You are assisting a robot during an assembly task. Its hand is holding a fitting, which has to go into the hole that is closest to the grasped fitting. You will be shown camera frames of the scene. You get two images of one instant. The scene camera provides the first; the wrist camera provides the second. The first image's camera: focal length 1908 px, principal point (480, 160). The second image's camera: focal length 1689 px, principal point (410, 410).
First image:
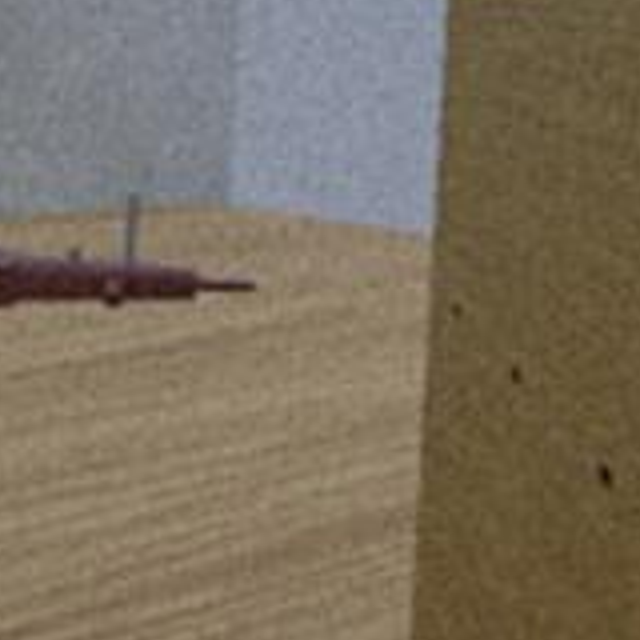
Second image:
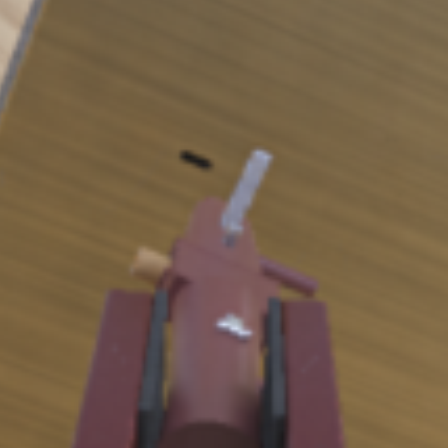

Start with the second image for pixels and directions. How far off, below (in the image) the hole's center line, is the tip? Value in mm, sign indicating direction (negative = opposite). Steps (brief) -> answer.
Tip at (222, 205), hole at (196, 160)
Gap along the axis ≈ 23.0 mm
Pushed straight in, it lands at (224, 151)
Its miss has a component of 8.7 px up in the image
Scale that way ≈ 8.16 px/mm
Offset = 8.7 / 8.16 = 1.1 mm
Final answer: -1.1
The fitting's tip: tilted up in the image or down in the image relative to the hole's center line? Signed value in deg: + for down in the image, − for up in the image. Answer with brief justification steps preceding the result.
Tip at (222, 205)
50 mm back along its center line: (213, 380)
If it were straight, that would be at (213, 380)
The difference has a component of 0.0 px down in the image
At about 11.52 px/mm, that's 0.0 / 11.52 = 0.0 mm
Its back end leans asin(0.0 / 50) = 0° that way
Final answer: 0
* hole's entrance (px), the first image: (457, 310)
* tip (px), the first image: (254, 286)
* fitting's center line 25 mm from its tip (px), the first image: (21, 278)
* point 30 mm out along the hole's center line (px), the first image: (189, 301)
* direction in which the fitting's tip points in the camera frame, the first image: [0.99, 0.04, 0.16]
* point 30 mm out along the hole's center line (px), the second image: (188, 234)
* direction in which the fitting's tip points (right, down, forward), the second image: [-0.09, -0.39, 0.92]
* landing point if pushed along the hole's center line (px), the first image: (461, 292)
